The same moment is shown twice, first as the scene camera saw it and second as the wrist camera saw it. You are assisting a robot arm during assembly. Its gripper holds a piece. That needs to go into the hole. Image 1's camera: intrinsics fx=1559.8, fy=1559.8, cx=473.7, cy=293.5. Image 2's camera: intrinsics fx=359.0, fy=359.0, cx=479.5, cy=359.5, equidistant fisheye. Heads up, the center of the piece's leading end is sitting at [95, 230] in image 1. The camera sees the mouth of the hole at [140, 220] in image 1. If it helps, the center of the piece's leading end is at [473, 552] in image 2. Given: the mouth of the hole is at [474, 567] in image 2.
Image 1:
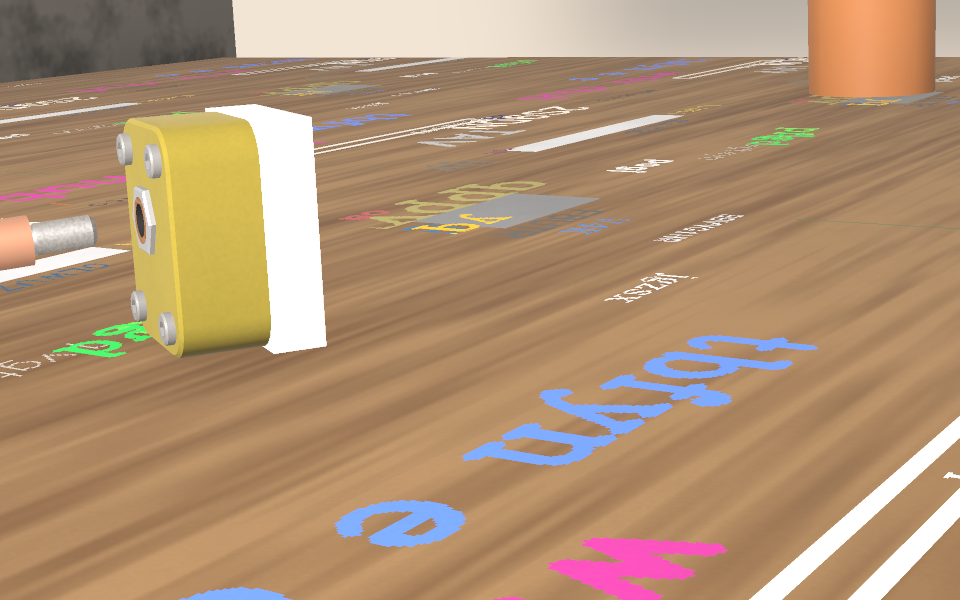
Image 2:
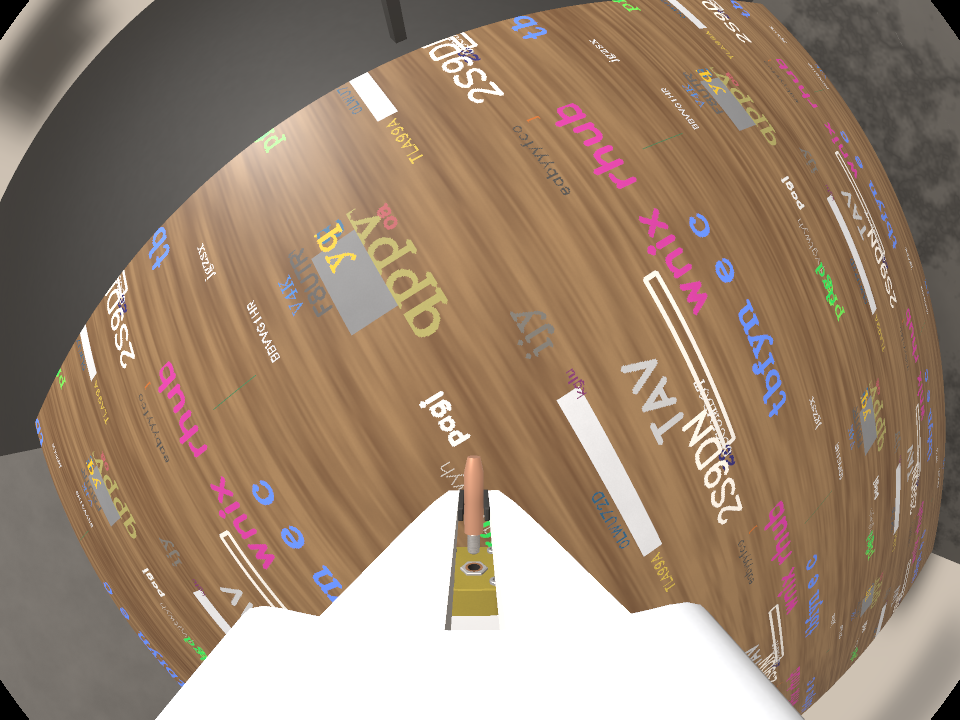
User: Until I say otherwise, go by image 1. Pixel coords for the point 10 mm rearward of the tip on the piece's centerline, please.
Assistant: [35, 239]

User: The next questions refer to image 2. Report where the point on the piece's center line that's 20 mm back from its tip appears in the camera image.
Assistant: [473, 513]

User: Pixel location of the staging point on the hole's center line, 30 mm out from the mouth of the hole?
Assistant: [473, 511]

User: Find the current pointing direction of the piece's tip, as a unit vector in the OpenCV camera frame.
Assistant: [-0.01, 1.00, -0.05]

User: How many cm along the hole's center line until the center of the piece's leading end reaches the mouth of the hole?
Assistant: 0.79 cm

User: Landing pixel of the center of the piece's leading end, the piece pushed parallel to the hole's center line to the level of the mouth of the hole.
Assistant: [473, 566]

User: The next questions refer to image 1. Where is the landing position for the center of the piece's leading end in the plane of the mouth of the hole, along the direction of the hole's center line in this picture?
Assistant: [140, 224]

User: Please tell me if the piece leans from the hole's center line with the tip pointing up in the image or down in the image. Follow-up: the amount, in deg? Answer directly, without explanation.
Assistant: 3 deg up

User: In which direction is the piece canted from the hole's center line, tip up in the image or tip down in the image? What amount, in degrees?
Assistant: 3 deg up

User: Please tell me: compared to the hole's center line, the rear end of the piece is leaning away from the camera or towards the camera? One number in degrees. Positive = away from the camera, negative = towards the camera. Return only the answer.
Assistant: 1

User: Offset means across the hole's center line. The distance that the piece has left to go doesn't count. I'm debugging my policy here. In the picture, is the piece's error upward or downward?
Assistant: Downward
